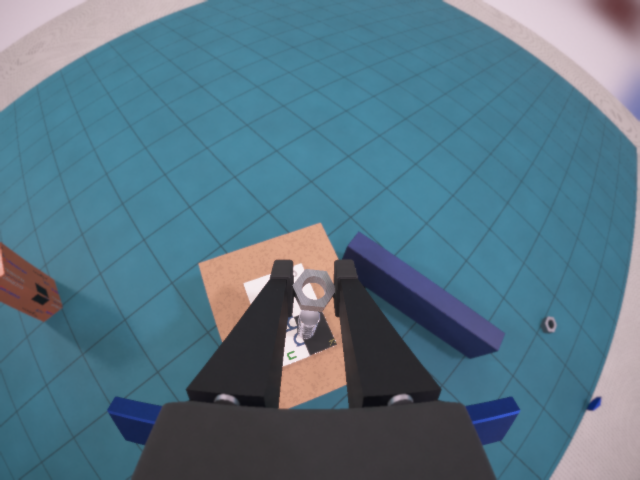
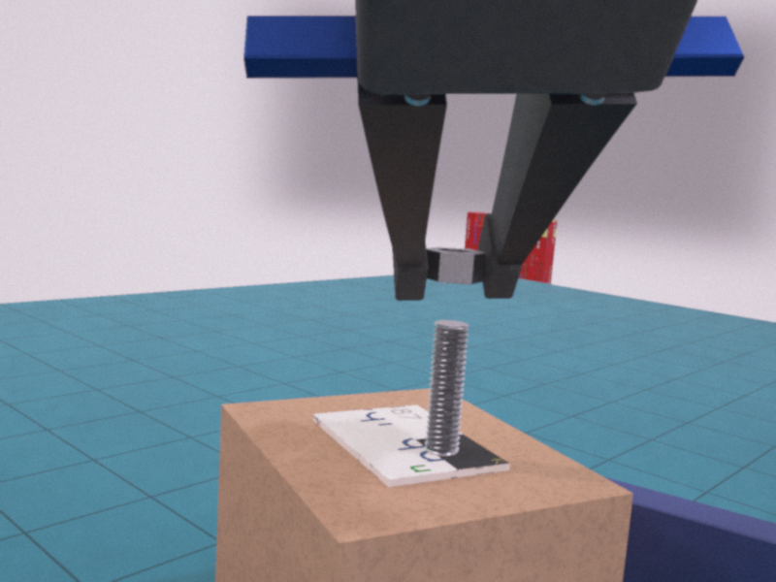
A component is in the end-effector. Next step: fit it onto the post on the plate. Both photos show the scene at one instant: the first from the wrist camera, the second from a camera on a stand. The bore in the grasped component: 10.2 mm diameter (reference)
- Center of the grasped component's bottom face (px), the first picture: (312, 293)
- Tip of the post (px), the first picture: (309, 316)
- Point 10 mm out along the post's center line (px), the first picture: (311, 311)
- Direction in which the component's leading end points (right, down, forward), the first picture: [-0.08, 0.47, 0.88]
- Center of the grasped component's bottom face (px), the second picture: (453, 279)
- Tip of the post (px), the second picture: (451, 323)
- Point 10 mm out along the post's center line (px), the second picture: (454, 288)
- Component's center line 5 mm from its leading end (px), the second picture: (454, 262)
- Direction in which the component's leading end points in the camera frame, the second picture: [-0.07, 0.99, 0.15]
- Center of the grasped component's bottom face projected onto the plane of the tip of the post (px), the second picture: (450, 318)
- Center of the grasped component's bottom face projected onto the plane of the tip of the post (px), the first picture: (311, 300)
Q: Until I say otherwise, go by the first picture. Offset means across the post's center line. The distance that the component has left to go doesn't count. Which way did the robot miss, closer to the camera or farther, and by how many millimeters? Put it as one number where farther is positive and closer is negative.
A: +7.5 mm
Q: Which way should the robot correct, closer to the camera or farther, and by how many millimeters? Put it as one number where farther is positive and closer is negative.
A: -7.5 mm
